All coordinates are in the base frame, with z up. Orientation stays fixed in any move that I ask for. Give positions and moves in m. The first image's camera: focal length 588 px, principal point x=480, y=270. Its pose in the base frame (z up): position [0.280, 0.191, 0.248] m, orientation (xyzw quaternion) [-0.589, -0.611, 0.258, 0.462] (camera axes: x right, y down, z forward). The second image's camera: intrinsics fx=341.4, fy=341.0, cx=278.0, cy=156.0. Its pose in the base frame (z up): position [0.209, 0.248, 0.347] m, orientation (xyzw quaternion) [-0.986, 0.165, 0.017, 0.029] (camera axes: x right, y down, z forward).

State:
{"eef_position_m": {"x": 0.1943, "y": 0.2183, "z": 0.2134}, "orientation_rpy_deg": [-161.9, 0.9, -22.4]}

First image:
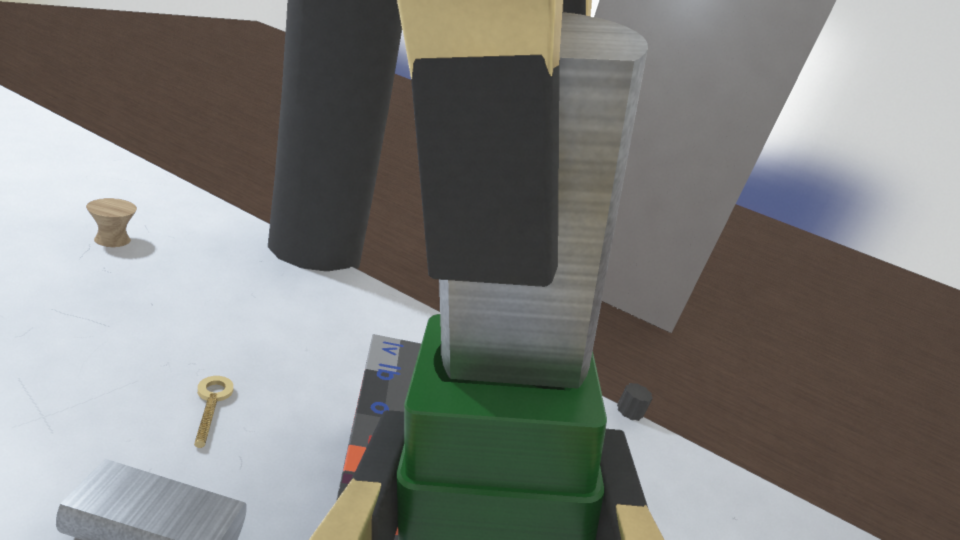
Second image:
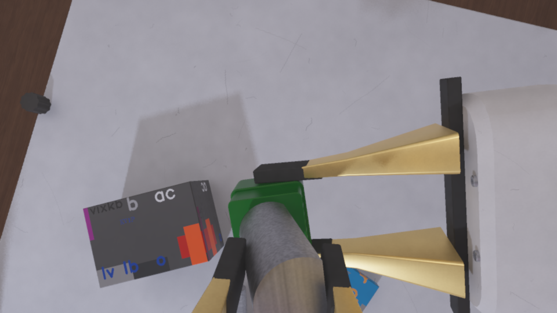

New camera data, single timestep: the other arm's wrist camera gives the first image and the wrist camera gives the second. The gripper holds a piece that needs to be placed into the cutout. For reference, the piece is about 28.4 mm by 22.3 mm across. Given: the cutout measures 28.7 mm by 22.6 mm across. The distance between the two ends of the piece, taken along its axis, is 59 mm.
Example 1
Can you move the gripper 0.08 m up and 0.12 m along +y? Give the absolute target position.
{"x": 0.1943, "y": 0.3383, "z": 0.2934}
